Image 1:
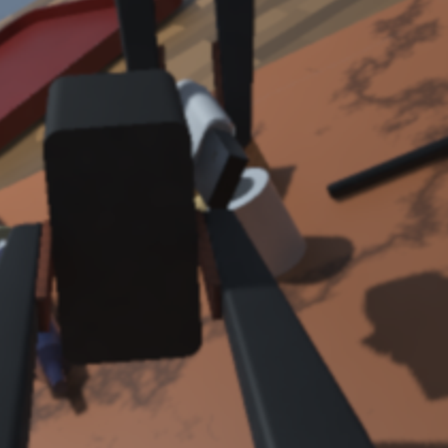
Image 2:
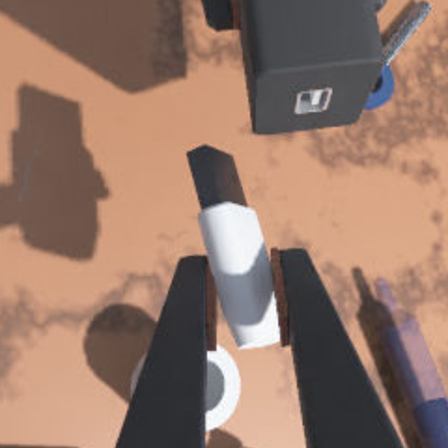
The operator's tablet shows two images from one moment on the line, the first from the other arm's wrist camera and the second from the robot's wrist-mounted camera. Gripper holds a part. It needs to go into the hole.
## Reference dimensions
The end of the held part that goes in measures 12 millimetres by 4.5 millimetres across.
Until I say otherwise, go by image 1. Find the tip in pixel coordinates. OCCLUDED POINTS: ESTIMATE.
(228, 184)
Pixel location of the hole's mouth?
(119, 172)
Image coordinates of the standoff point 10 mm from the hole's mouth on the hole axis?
(117, 150)
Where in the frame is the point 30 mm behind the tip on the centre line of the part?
(187, 117)
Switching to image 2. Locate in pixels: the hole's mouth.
(312, 101)
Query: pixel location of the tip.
(209, 153)
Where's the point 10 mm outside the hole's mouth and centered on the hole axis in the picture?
(321, 152)
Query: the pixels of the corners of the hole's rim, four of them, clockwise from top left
(301, 92), (329, 89), (323, 109), (297, 112)
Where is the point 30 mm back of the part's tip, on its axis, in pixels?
(253, 307)
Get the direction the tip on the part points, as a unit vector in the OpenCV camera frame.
[-0.27, -0.87, 0.40]
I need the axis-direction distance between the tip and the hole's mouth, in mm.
6 mm
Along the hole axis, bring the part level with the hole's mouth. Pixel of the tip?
(206, 124)
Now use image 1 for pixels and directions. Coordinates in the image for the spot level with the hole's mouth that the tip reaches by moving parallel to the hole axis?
(232, 198)
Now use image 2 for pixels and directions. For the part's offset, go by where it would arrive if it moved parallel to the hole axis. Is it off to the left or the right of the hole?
left
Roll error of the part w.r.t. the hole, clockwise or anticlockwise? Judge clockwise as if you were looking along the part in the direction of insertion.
Anticlockwise
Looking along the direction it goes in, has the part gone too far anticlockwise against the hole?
Yes
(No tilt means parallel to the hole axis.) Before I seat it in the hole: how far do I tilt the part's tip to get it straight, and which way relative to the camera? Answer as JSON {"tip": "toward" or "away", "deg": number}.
{"tip": "toward", "deg": 5}
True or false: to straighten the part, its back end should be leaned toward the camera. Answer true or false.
false
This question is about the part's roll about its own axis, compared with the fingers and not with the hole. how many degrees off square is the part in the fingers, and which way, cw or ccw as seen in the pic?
25° ccw
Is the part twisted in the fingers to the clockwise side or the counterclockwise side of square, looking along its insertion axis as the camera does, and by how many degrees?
the counterclockwise side, 25 degrees
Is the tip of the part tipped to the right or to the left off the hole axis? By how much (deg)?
Left, 9 degrees
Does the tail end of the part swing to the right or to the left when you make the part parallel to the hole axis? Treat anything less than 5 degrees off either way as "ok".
Left
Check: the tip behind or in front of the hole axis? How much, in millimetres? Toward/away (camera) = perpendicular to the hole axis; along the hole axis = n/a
Behind, 6 mm
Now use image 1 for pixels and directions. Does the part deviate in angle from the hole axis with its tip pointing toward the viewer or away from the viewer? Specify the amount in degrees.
Away, 6 degrees
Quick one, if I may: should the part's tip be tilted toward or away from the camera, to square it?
Toward
